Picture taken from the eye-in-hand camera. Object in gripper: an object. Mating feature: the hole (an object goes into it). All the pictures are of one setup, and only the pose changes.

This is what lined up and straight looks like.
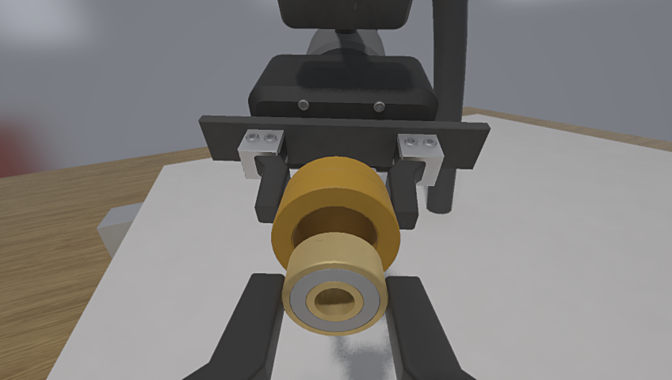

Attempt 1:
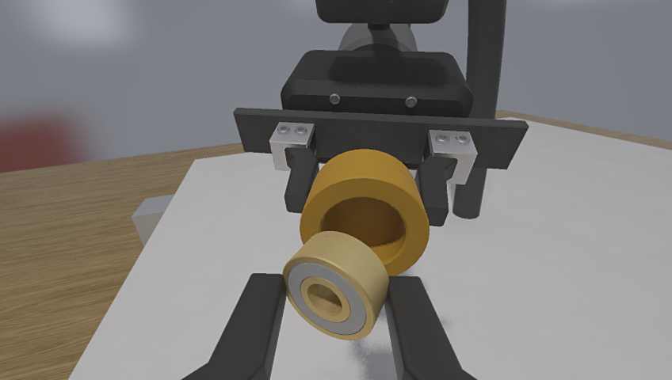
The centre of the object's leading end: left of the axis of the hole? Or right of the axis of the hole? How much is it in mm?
4.9 mm left
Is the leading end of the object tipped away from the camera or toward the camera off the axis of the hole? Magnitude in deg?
0°
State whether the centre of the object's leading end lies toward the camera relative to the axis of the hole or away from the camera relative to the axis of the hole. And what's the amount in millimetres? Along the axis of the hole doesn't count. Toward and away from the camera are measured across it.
2.3 mm away
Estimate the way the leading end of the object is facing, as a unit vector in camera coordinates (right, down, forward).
[0.47, -0.40, 0.78]

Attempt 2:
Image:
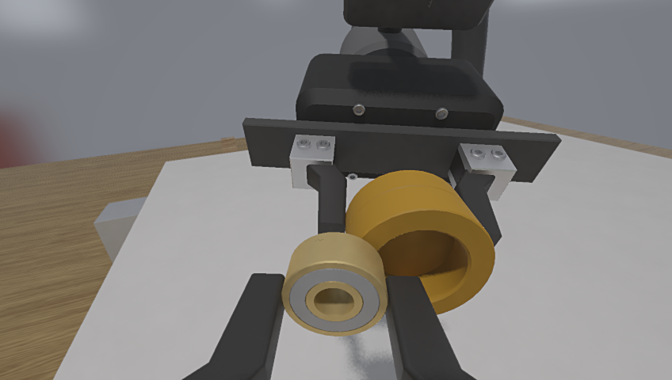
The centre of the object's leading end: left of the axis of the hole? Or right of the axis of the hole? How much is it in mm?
22.7 mm left
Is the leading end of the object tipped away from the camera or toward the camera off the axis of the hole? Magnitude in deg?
1° away
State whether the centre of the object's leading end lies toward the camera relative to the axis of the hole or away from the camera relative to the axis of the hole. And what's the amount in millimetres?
5.1 mm toward
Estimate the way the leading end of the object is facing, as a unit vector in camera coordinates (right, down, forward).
[0.06, -0.46, 0.89]

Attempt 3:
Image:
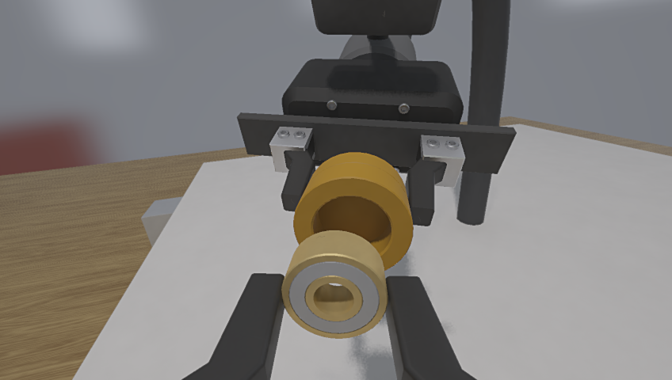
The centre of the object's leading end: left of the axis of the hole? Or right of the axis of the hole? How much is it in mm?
2.6 mm left
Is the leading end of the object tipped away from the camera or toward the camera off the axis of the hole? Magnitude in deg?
6° away
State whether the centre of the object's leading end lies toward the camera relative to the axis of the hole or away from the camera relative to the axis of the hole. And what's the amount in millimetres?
0.3 mm away
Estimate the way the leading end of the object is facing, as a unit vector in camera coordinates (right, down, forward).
[0.10, -0.35, 0.93]

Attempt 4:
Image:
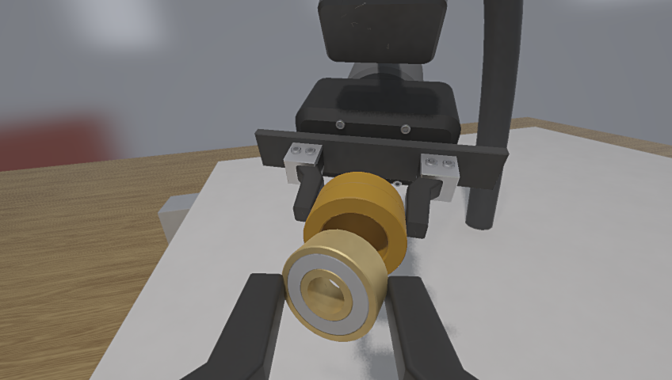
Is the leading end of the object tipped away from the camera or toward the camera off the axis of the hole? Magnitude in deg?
10° away
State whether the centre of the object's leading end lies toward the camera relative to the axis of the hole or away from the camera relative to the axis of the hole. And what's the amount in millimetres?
11.8 mm toward
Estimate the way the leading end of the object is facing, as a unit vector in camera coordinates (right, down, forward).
[0.42, -0.23, 0.88]

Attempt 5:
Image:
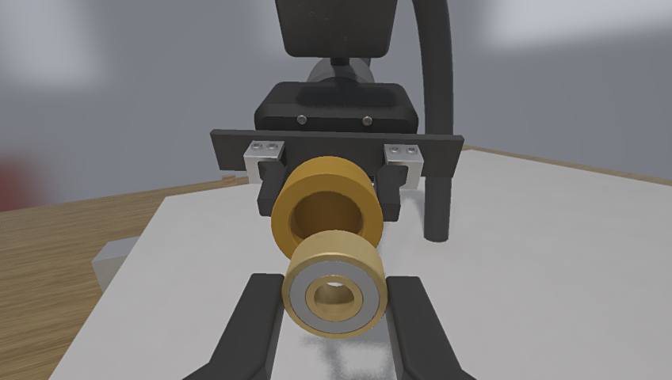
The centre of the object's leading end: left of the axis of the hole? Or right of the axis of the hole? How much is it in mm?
3.5 mm right
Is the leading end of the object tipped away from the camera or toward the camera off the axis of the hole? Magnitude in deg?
0°
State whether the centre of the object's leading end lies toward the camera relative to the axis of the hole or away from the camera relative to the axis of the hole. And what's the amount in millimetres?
0.9 mm away
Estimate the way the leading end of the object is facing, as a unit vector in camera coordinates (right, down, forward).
[0.07, -0.34, 0.94]
